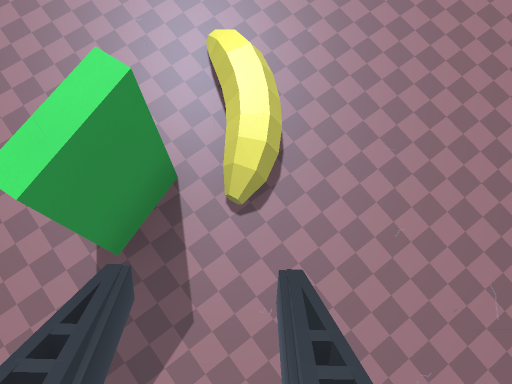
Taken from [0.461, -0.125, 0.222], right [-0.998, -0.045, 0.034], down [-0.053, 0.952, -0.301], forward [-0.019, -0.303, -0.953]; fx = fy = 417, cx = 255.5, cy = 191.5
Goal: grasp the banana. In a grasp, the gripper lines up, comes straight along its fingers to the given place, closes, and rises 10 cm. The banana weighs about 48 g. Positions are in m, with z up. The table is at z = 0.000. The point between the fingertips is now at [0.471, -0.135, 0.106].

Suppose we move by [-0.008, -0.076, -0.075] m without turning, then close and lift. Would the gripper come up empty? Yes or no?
Yes

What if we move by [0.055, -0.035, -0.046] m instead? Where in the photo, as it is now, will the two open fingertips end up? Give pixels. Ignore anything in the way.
[35, 195] and [133, 199]

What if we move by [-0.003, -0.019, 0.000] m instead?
[153, 212] and [289, 217]
